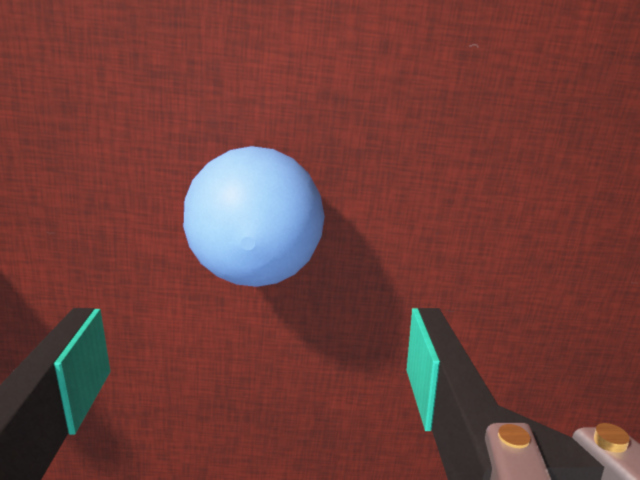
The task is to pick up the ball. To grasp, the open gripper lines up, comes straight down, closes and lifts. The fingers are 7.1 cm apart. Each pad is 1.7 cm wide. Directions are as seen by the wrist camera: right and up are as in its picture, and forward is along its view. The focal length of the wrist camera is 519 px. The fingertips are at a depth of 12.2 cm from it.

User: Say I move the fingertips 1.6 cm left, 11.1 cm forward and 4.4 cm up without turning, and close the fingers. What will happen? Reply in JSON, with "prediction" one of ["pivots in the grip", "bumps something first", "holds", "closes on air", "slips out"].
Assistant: {"prediction": "holds"}

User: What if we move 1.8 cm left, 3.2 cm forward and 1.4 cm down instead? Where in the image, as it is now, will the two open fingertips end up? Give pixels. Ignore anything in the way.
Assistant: (90, 366) and (331, 365)

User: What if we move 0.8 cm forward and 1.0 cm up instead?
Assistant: (119, 292) and (403, 292)
